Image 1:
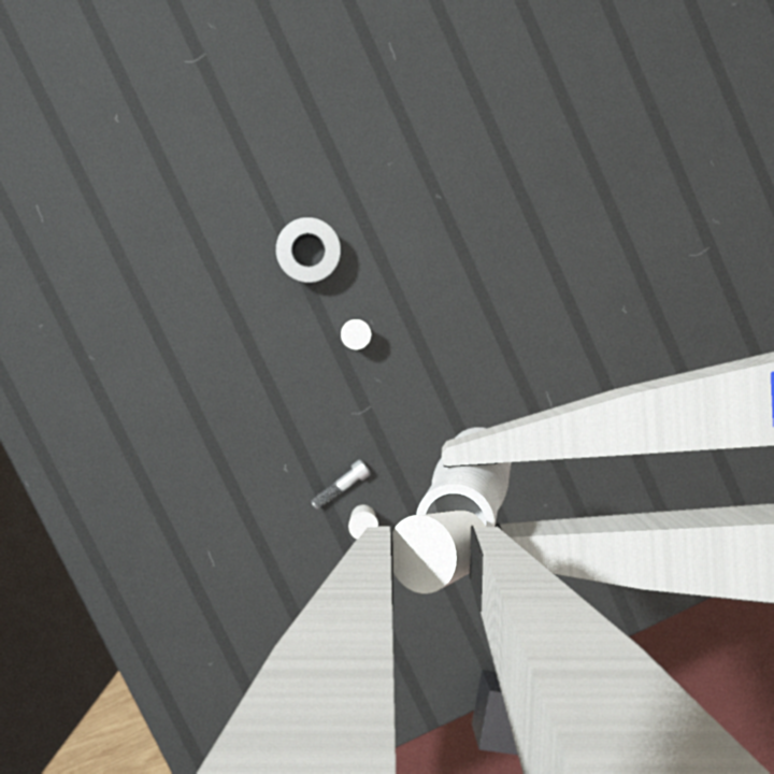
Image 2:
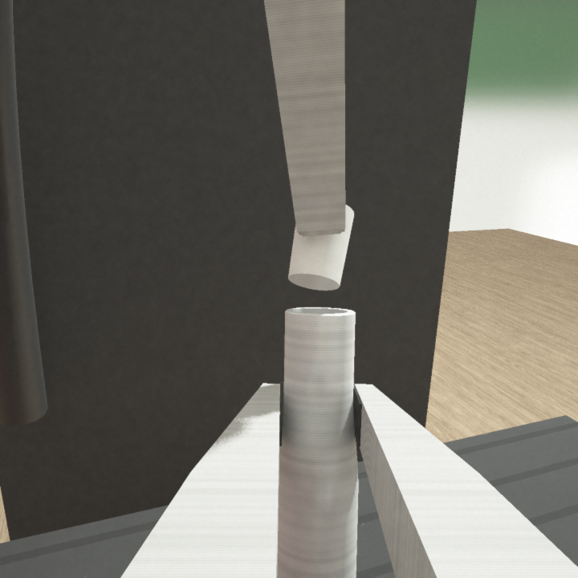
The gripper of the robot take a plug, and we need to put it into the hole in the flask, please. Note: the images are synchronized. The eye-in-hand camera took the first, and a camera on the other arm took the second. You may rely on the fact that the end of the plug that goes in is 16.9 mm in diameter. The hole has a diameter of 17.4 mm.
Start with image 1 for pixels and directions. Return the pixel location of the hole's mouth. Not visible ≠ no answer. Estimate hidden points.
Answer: (454, 523)

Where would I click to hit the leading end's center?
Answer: (462, 541)

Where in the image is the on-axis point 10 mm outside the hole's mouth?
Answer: (450, 533)

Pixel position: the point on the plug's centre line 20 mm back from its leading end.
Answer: (428, 551)

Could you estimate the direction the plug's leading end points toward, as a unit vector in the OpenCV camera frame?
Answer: [0.51, 0.06, 0.86]

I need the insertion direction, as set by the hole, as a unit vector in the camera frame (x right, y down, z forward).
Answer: [0.20, -0.08, 0.98]

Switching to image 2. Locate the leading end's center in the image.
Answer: (313, 282)

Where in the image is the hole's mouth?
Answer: (320, 310)

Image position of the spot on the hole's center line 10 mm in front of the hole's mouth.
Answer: (320, 278)

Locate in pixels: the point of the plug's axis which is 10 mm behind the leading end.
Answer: (319, 251)

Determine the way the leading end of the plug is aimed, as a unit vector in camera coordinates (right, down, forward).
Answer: [-0.17, 0.95, -0.26]

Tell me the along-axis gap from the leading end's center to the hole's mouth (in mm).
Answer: 9.0 mm

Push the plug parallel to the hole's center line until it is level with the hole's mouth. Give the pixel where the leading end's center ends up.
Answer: (313, 311)

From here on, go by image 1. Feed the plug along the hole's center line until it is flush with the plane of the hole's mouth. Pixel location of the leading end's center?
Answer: (465, 531)

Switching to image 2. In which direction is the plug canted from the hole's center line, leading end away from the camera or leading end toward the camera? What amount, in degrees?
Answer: toward, 19°

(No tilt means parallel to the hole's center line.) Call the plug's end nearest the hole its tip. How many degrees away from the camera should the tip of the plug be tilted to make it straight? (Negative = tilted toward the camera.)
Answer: 19°

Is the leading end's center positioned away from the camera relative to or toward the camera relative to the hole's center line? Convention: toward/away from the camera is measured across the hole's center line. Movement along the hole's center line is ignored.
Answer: toward

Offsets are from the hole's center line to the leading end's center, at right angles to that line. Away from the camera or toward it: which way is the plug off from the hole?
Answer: toward

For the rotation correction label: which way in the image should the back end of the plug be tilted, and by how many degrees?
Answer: Left, 8°

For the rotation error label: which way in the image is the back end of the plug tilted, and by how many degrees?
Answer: Right, 8°
